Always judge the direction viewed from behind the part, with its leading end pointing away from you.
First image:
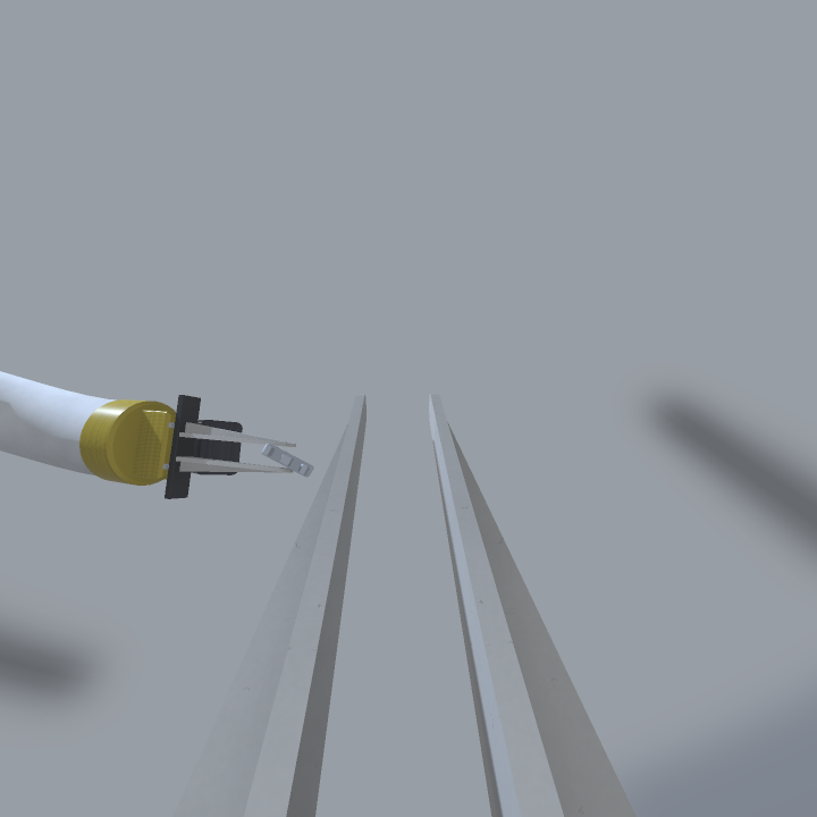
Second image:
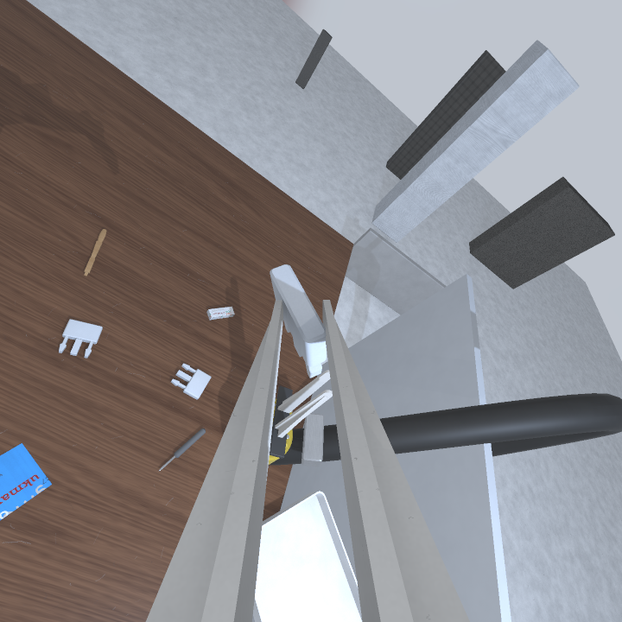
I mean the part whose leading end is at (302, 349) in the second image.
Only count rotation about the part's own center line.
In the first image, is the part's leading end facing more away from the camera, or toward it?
toward

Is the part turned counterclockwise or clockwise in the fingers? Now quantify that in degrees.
counterclockwise, 23°

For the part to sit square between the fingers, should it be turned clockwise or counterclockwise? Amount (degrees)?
clockwise, 23°
